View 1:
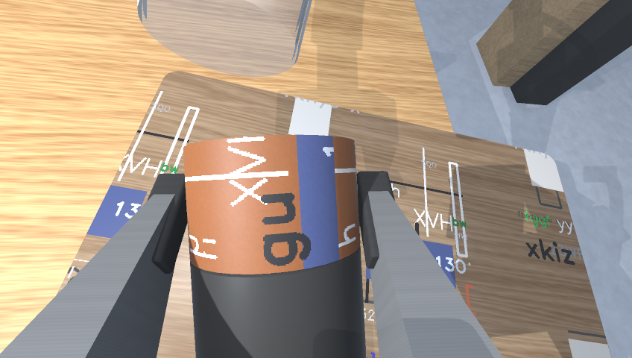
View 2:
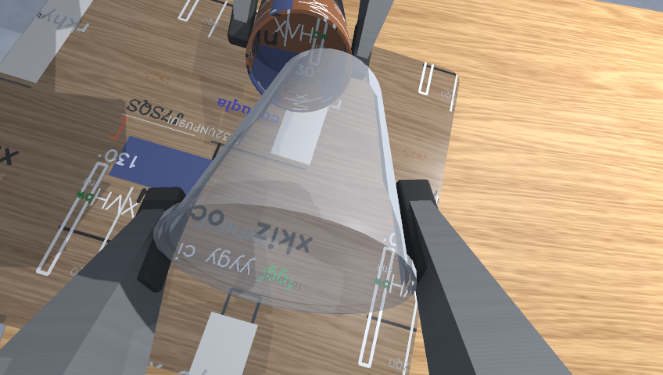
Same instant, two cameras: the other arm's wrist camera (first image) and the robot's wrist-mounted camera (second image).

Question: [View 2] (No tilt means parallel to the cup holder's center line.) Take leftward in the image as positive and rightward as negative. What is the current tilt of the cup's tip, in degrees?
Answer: -10°

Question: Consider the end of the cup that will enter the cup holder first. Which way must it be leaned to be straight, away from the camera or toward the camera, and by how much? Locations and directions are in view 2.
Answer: Away from the camera, 3°

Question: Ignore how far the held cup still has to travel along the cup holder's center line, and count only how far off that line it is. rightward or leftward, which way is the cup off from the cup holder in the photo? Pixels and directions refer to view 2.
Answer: rightward

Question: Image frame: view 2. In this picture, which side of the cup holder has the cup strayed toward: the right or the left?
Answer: It has strayed toward the right.

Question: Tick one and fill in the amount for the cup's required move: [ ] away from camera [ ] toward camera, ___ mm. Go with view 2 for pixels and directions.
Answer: Away from camera, 2.4 mm

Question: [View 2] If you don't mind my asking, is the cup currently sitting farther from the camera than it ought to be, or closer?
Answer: closer

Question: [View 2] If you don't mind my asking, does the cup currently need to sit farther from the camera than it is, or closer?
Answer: farther
